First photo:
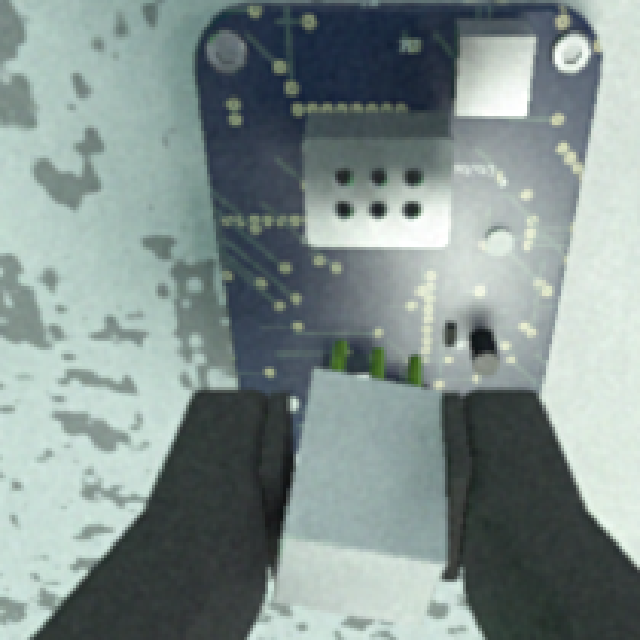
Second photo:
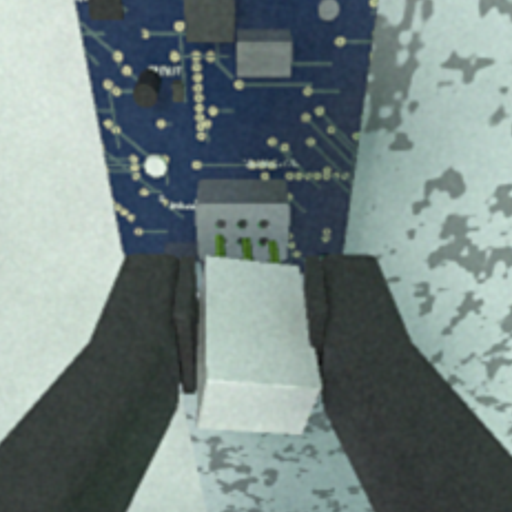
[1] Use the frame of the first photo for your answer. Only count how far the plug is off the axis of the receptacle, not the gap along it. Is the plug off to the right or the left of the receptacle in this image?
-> The left

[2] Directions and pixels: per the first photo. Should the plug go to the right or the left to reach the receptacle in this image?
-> The right

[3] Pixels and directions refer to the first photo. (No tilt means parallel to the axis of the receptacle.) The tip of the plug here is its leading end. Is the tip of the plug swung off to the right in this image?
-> Yes.

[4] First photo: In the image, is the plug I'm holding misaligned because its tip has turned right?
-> Yes

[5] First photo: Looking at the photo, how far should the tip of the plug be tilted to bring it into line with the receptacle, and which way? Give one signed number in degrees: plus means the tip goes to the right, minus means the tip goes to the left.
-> -3°

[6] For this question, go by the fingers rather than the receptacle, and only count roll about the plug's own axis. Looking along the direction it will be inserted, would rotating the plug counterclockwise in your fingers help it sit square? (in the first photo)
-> Yes

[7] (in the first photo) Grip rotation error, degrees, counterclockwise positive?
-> -11°

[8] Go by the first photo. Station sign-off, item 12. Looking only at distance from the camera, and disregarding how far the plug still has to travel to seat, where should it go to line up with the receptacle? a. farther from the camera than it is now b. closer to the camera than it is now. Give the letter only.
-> b

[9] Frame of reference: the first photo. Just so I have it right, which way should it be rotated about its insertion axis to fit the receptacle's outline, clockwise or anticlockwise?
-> Anticlockwise
